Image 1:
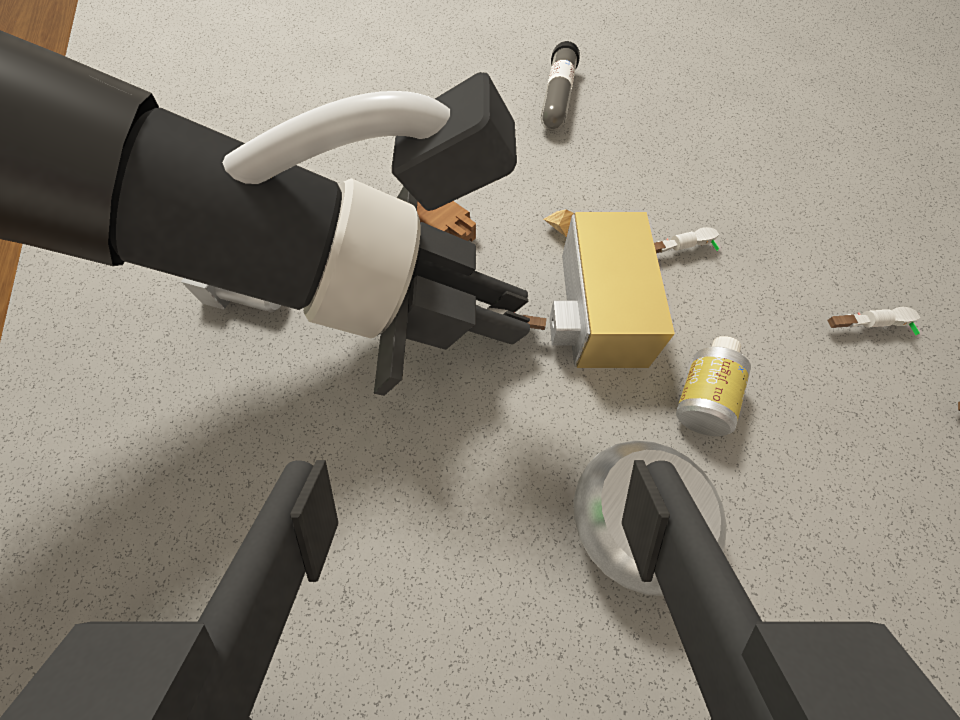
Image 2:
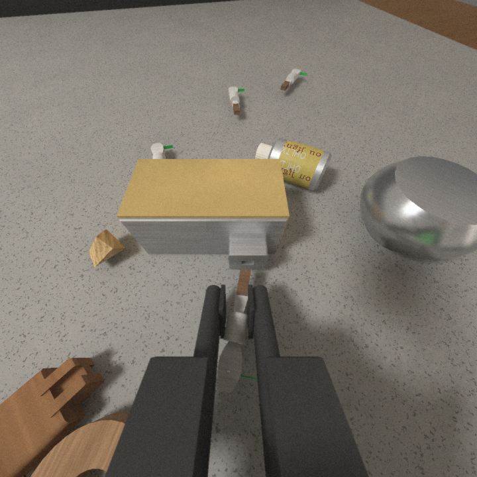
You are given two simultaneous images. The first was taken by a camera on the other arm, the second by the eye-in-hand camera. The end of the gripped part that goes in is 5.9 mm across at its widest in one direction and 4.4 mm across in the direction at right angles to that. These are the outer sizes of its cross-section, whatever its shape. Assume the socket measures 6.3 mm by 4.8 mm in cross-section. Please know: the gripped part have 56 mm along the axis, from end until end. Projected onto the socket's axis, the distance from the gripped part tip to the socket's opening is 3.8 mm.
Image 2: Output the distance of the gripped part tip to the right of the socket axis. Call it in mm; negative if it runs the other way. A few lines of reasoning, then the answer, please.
Tip at [245, 271], socket at [247, 262]
Gap along the axis ≈ 3.8 mm
Pushed straight in, it lands at [245, 264]
Its miss has a component of 2.1 px to the left
Scale that way ≈ 1.75 px/mm
Offset = 2.1 / 1.75 = 1.2 mm
=> -1.2
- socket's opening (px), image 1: [552, 323]
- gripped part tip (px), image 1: [545, 324]
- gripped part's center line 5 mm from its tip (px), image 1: [537, 323]
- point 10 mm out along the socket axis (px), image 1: [536, 323]
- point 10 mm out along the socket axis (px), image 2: [248, 279]
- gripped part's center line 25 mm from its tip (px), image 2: [238, 316]
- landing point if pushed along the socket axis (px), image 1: [551, 324]
